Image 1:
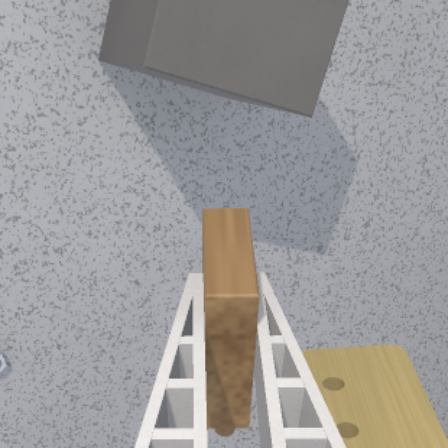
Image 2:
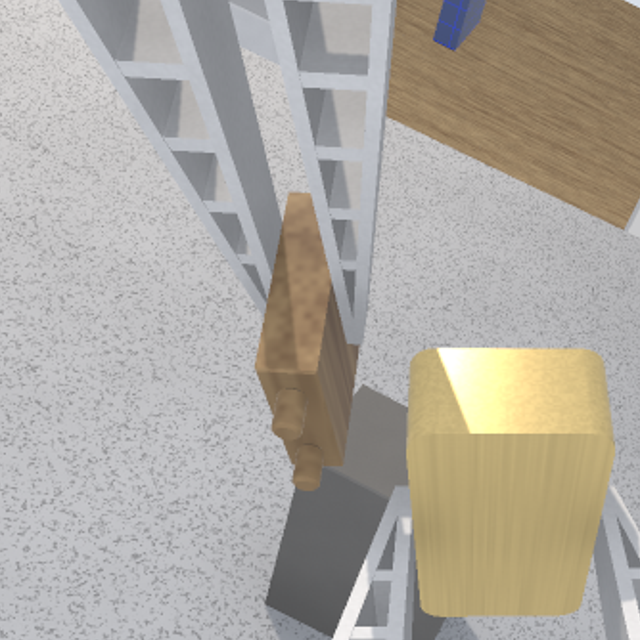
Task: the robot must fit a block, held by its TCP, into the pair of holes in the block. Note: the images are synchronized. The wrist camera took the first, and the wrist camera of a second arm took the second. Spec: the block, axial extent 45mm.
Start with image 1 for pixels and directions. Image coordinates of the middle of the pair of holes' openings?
(339, 405)
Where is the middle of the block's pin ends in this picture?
(223, 402)
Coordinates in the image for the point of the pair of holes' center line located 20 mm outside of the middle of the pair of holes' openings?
(343, 336)
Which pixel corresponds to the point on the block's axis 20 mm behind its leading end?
(225, 341)
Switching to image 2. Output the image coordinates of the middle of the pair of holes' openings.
(460, 462)
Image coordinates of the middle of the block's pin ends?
(296, 461)
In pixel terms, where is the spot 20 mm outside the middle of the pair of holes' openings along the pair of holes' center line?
(460, 375)
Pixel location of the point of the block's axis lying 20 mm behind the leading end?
(312, 363)
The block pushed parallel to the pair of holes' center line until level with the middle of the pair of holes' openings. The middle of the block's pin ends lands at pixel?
(295, 469)
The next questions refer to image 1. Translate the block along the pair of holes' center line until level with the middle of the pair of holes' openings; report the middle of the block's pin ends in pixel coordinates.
(223, 407)
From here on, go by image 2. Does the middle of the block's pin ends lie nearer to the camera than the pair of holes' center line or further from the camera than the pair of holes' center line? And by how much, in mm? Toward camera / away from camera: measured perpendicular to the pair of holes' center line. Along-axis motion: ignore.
further, 5 mm
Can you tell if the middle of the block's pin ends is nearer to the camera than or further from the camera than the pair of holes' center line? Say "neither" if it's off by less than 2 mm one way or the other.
further
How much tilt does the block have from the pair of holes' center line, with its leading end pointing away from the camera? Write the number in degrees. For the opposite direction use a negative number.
9
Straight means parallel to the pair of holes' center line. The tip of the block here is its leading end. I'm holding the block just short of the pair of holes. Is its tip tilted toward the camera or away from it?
Away from the camera.
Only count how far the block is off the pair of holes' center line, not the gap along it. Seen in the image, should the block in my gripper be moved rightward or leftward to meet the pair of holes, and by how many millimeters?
Rightward, 27 mm
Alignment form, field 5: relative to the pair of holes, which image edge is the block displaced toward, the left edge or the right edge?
Left edge
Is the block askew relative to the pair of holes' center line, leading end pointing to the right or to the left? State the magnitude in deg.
left, 3°
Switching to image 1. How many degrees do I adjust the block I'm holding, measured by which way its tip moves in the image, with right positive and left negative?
5°
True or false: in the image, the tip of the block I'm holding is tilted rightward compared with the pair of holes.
False
